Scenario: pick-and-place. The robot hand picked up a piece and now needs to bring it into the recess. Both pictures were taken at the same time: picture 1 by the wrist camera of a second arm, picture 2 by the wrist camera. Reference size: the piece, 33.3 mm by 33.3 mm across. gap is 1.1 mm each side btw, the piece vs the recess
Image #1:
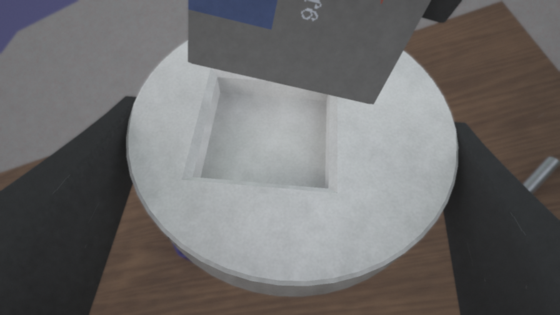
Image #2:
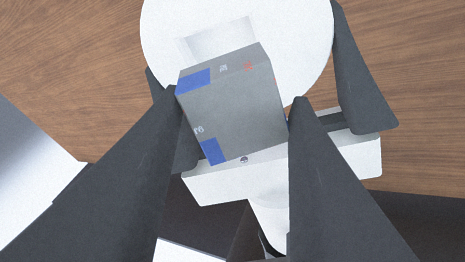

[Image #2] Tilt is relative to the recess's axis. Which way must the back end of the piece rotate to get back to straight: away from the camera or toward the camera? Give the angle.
Away from the camera, 14°
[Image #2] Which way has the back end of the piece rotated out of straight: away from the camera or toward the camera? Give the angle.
Toward the camera, 14°
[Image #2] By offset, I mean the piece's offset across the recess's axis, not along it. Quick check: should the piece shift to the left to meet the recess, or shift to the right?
It should shift to the left.
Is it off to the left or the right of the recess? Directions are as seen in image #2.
right
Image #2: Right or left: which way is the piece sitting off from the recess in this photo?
right
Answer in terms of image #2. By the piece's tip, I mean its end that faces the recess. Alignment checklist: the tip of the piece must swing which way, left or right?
right
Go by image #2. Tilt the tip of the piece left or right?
Right
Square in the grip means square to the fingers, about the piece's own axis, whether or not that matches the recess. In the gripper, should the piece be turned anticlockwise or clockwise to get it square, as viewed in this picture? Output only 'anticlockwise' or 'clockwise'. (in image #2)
clockwise
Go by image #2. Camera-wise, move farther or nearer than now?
Farther
